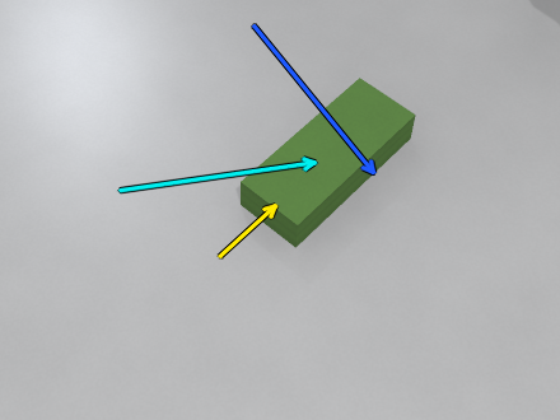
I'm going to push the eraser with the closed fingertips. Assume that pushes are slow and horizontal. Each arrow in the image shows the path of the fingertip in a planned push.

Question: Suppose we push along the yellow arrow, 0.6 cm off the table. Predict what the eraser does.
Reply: It slides along with almost no turn.
